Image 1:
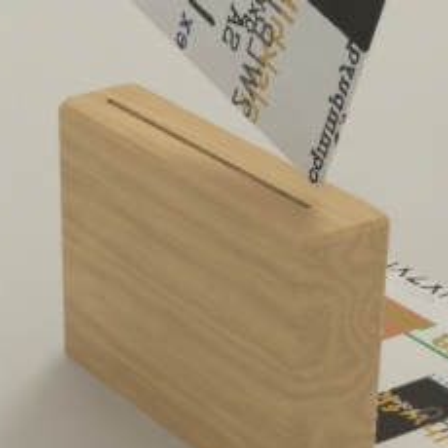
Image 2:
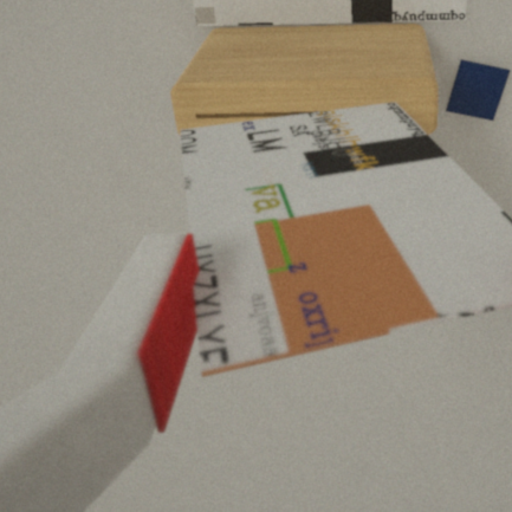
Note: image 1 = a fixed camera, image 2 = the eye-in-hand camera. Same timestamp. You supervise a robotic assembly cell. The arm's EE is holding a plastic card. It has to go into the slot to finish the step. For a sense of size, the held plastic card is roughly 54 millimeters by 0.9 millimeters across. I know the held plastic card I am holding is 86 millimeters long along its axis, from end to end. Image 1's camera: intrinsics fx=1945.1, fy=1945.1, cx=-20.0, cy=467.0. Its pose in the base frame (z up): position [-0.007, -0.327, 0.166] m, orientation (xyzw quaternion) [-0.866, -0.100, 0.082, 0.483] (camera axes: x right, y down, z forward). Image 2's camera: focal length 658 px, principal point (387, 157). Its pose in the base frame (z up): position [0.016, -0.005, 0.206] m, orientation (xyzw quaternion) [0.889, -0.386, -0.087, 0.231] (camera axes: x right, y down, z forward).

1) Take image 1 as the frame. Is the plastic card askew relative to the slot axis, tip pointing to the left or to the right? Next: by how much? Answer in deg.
Left, 13°

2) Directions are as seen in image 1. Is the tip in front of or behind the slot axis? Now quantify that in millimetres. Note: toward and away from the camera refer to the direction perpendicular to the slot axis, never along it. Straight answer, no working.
Behind, 2.5 mm

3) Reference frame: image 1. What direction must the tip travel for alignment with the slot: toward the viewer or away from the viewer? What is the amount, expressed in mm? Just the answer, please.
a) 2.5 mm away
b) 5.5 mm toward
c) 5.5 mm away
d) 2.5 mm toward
d

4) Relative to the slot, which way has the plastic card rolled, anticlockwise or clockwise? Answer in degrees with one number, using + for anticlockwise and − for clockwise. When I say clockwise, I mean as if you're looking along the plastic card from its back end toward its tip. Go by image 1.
0

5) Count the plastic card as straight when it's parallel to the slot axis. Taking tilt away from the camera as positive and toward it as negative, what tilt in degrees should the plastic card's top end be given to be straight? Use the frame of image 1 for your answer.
+11°

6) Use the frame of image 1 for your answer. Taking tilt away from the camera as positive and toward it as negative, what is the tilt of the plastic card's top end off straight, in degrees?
-11°

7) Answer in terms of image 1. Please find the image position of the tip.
(219, 88)

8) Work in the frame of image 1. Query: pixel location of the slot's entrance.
(201, 150)

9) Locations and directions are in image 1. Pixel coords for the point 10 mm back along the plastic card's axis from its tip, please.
(235, 33)

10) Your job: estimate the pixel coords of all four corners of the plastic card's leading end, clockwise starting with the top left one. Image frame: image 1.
(132, 3), (136, 2), (316, 183), (311, 184)

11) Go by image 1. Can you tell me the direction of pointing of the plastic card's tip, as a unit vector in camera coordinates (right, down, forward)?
[-0.16, 0.71, 0.68]

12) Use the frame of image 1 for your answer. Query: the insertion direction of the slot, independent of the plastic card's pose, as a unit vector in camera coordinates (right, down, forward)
[0.04, 0.85, 0.52]

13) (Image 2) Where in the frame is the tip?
(292, 116)

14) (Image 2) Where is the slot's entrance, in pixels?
(298, 114)

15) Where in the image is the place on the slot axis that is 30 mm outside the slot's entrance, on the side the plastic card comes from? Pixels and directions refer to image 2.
(286, 170)

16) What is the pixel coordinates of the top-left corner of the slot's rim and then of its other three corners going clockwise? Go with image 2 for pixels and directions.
(199, 114), (397, 109), (397, 113), (200, 118)

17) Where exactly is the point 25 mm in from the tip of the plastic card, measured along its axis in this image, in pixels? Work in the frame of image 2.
(313, 155)

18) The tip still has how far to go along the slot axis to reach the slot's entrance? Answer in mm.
9.2 mm

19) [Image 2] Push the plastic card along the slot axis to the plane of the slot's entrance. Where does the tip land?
(296, 101)

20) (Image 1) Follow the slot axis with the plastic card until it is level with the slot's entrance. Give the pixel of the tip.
(218, 144)

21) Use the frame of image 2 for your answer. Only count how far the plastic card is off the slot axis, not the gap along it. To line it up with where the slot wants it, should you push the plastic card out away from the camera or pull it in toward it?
Push out

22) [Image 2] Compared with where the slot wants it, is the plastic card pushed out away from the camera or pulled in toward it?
Pulled in
